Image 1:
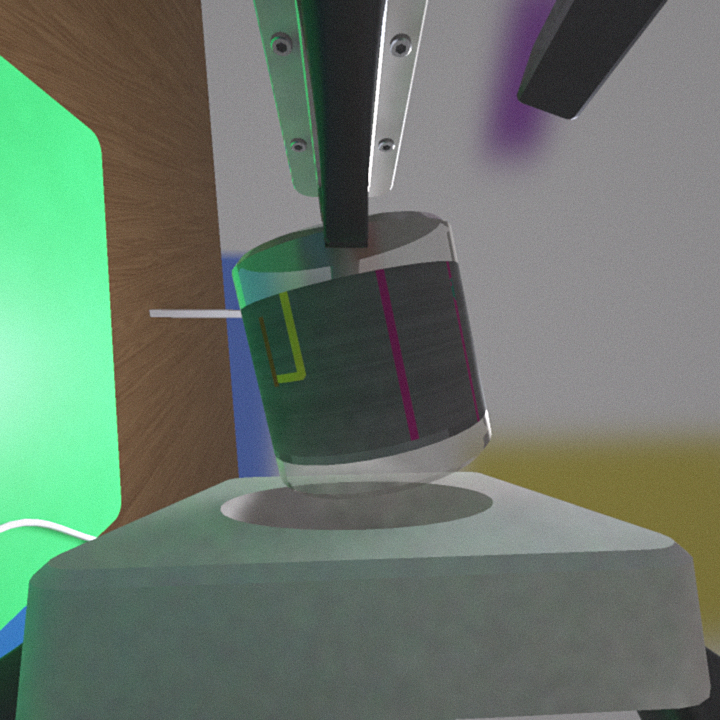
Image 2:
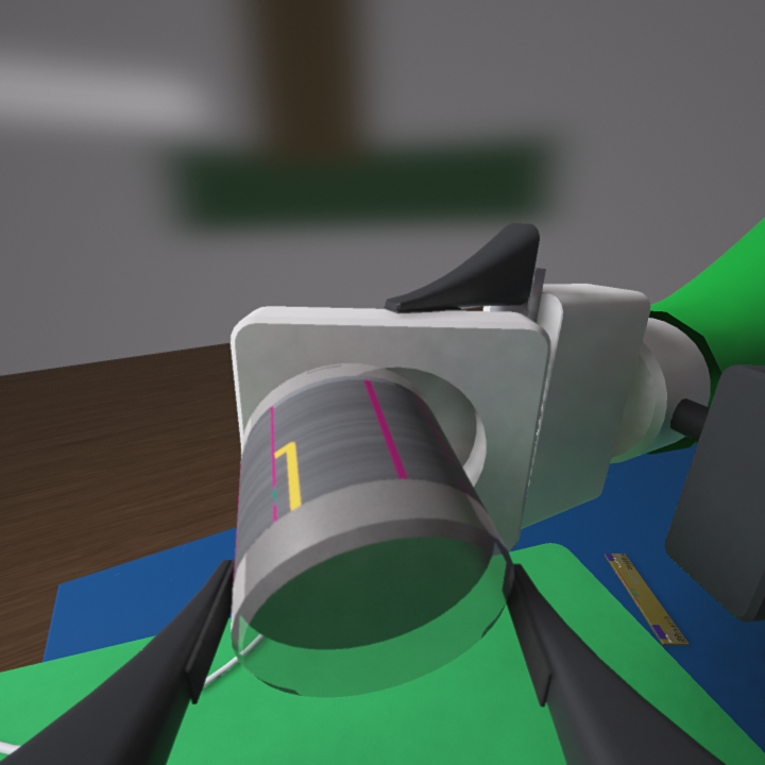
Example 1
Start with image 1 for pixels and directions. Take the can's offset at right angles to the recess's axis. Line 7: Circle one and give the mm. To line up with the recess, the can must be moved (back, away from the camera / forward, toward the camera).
Forward, toward the camera, 16.5 mm
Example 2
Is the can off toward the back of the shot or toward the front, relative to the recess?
Toward the back
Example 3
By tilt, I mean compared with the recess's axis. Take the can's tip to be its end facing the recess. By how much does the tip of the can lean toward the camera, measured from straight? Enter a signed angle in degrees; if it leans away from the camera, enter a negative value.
-14°
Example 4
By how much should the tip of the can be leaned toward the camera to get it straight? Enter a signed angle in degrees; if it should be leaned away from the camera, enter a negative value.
14°
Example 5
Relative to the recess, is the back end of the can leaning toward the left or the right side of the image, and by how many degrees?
Toward the left side, 11 degrees
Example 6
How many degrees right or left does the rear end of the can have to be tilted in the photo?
11° right.
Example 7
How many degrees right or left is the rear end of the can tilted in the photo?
11° left.
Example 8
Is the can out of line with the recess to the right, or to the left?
right
